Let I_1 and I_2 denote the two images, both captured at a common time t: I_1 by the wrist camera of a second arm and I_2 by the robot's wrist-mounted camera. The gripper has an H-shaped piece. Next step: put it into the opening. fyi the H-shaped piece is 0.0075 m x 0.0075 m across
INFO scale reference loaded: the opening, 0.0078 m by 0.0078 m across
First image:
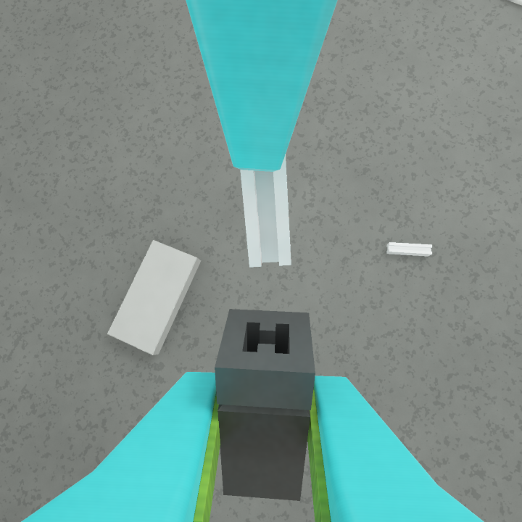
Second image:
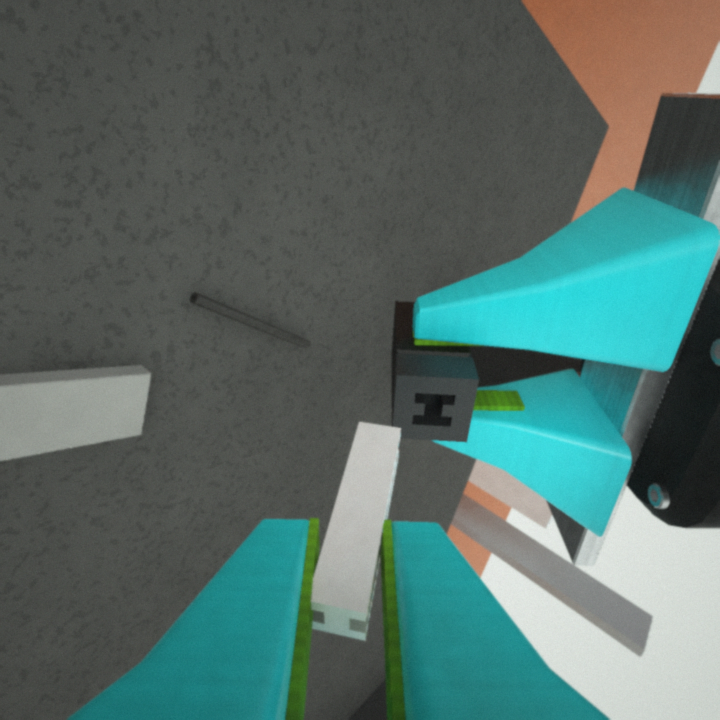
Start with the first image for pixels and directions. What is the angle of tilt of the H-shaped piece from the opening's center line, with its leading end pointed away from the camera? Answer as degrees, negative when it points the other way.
-8
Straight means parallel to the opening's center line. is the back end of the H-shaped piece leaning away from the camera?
yes
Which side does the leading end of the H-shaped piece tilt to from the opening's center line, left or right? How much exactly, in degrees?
right, 6°
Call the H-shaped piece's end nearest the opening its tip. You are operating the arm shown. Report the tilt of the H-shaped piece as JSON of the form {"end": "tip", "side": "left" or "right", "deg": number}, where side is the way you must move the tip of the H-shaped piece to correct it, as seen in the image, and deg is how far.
{"end": "tip", "side": "left", "deg": 6}
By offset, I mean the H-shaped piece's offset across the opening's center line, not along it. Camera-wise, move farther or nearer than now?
Nearer
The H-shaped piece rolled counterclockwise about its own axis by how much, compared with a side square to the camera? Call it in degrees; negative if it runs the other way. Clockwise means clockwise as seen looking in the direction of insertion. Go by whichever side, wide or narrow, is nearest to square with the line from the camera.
-4
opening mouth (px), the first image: (267, 337)
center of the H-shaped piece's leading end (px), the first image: (271, 259)
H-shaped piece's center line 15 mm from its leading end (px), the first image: (265, 178)
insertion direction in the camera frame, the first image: [-0.01, 0.89, 0.46]
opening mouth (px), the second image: (433, 410)
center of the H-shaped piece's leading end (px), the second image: (379, 439)
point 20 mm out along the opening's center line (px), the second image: (443, 485)
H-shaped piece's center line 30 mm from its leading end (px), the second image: (340, 606)
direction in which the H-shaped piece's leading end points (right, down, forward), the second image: [0.20, -0.58, 0.79]
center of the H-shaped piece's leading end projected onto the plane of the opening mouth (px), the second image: (380, 407)
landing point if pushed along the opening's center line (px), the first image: (269, 302)
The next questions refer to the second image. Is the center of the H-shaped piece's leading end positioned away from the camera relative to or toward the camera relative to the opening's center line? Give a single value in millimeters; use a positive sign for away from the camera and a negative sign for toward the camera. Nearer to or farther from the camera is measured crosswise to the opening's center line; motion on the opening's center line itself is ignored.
-1.3
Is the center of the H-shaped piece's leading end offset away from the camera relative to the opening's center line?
no
